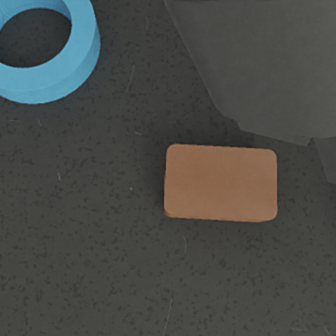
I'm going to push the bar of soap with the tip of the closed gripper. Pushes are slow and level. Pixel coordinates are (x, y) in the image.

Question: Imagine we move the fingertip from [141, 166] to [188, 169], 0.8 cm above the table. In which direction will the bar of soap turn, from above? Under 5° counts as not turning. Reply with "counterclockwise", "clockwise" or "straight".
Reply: clockwise
